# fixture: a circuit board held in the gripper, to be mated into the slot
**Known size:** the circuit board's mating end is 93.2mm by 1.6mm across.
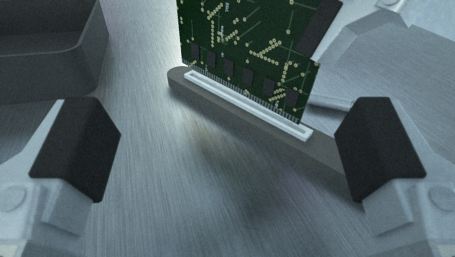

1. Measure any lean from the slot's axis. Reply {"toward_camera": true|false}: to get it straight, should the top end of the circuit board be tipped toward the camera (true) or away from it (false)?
{"toward_camera": false}
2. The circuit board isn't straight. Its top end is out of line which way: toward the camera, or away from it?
toward
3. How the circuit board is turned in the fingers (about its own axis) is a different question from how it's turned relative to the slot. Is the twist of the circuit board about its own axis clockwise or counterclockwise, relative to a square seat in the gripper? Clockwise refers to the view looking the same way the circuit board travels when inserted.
counterclockwise
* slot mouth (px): (240, 98)
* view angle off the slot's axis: 55 degrees
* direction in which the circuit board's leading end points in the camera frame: [-0.05, 0.70, 0.71]
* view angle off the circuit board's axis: 54 degrees
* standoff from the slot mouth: 8 mm
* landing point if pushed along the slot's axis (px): (232, 100)
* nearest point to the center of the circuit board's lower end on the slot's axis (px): (241, 88)
